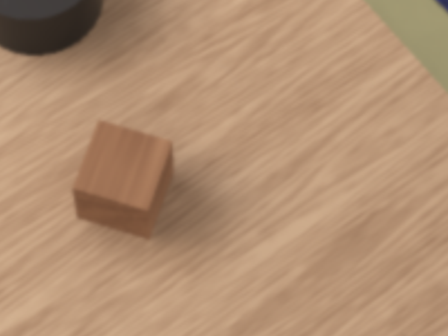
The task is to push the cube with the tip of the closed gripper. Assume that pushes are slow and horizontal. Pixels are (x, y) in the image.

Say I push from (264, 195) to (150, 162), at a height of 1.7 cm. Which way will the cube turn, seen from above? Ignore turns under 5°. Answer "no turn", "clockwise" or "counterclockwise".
counterclockwise
